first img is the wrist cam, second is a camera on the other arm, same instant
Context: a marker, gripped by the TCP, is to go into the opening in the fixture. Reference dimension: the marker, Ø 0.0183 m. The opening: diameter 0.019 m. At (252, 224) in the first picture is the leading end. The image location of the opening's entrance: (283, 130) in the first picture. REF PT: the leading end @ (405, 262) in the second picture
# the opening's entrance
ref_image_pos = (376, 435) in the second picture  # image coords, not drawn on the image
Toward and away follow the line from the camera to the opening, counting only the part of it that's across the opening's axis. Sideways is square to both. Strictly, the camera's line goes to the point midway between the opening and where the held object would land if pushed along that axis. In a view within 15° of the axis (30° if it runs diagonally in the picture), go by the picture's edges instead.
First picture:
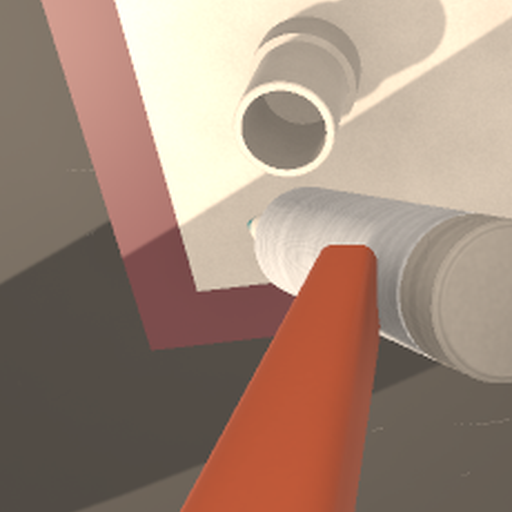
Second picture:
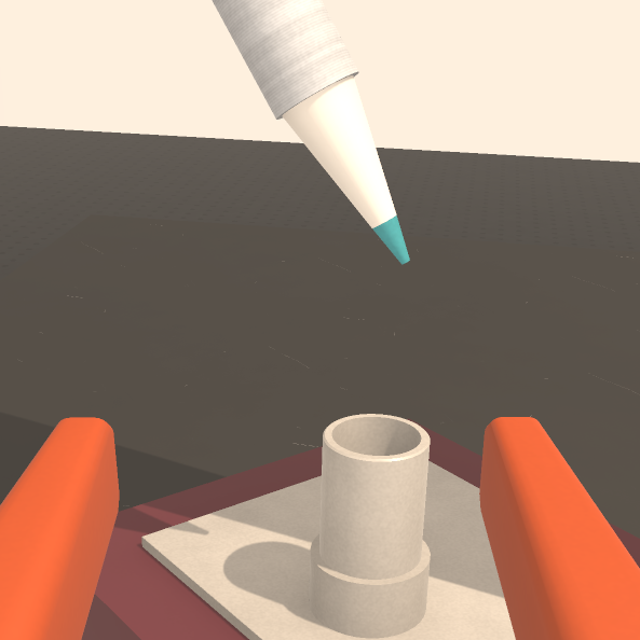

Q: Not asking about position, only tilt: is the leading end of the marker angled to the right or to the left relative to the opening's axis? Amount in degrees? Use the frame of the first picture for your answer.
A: left, 15 degrees
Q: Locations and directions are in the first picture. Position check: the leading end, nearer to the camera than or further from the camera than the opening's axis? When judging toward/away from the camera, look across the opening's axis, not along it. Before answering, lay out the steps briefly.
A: The first picture: leading end at (252, 224), opening at (283, 130)
The second picture: leading end at (405, 262), opening at (376, 435)
Let g be the gap along the axis, d the offset away from the first picture's camera, and s the offset to the right in the first picture
s ≈ 0.9 mm
In the first picture it looks 19.2 mm out along the axis: 0.4 g + 0.91 d = 19.2
In the second picture it looks 34.8 mm out along the axis: 0.9 g + 0.08 d + 0.43 s = 34.8
Solving: g = 37.8 mm, d = 4.5 mm
So: further
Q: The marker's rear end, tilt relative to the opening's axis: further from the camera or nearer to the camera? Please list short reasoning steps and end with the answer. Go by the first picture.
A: Leading end at (252, 224)
50 mm back along its center line: (334, 249)
If it were straight, that would be at (197, 367)
The difference has a component of 130.2 px nearer to the camera
At about 5.45 px/mm, that's 130.2 / 5.45 = 23.9 mm
Its rear end leans asin(23.9 / 50) = 29° that way, so its leading end points further from the camera
So: nearer
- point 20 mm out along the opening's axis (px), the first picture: (269, 167)
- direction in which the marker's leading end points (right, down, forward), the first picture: [-0.44, -0.09, 0.89]
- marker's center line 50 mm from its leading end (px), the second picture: (283, 31)
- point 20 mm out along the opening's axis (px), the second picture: (381, 347)
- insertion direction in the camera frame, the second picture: [-0.03, 0.91, 0.42]
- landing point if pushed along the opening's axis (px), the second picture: (395, 433)
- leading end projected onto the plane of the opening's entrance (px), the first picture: (281, 148)
